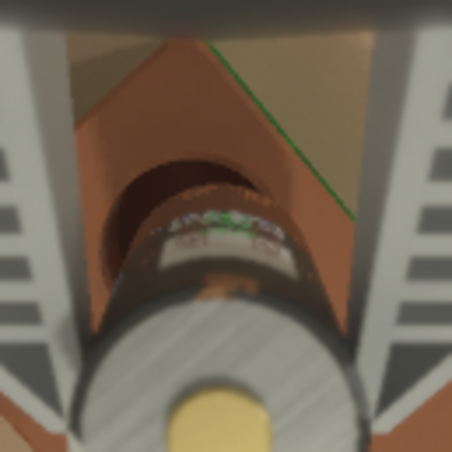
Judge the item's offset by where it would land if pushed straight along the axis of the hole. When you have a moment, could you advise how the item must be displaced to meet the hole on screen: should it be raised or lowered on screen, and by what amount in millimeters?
Raised, 1.4 mm

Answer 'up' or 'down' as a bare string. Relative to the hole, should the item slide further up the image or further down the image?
up

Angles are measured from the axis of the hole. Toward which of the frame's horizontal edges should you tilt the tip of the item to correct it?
Toward the bottom edge

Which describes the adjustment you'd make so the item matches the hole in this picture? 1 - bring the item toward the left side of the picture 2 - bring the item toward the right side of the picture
1

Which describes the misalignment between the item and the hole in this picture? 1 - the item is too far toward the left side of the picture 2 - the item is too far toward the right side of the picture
2

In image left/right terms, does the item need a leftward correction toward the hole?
Yes
